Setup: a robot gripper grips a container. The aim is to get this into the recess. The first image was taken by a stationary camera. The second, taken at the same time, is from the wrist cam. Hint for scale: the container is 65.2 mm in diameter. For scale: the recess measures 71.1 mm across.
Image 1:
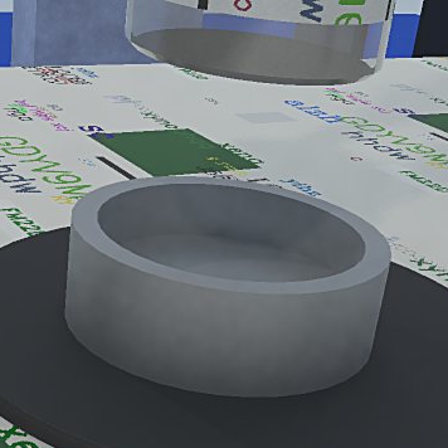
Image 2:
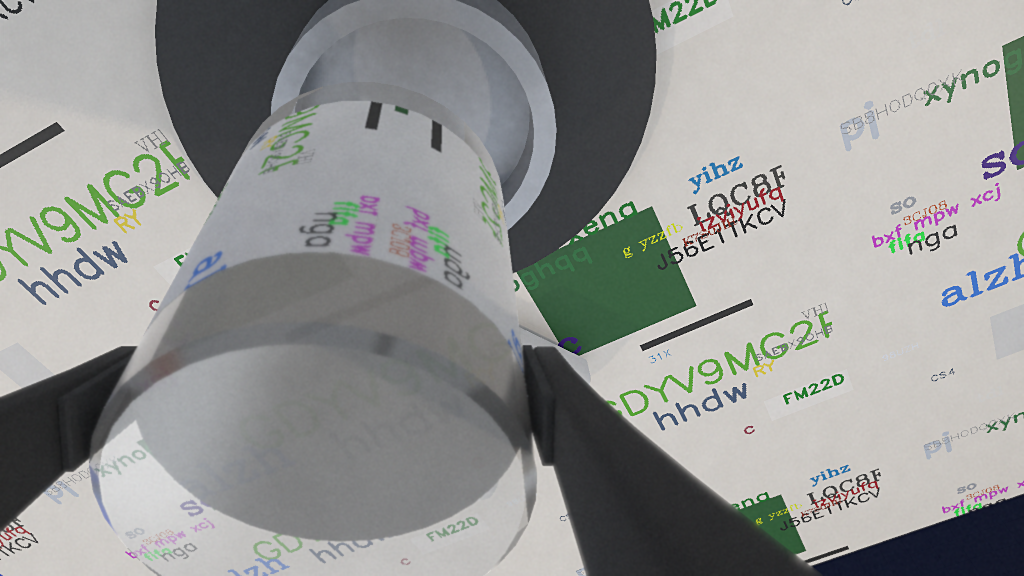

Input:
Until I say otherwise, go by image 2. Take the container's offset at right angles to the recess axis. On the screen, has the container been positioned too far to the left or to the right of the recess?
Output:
It has been positioned too far to the left.
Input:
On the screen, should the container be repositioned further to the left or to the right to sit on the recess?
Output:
It should be repositioned further to the right.
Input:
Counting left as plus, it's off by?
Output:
9.0 mm
